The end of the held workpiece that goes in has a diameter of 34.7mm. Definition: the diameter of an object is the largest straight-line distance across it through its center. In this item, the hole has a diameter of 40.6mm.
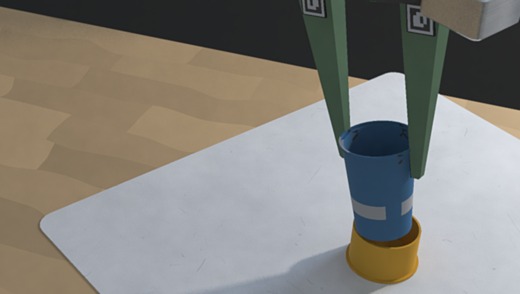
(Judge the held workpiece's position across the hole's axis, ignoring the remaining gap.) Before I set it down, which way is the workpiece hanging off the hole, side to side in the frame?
Left

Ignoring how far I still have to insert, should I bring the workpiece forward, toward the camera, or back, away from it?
I should bring it back.

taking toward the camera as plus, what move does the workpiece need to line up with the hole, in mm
-5 mm

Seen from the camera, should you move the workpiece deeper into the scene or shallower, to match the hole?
Deeper

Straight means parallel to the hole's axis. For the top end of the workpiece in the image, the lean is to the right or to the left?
left

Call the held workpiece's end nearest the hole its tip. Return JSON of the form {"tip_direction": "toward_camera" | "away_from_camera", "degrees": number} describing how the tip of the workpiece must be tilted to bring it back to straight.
{"tip_direction": "away_from_camera", "degrees": 5}
